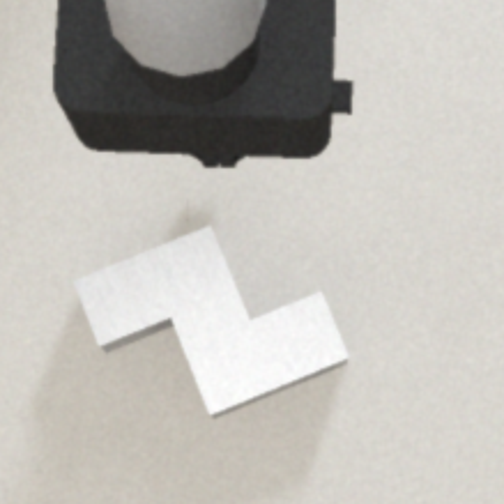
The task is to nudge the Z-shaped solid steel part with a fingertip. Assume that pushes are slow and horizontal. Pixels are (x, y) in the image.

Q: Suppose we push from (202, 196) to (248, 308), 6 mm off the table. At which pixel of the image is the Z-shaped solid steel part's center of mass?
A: (212, 323)

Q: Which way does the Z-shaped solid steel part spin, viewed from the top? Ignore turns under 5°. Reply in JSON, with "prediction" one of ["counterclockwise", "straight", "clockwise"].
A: {"prediction": "clockwise"}
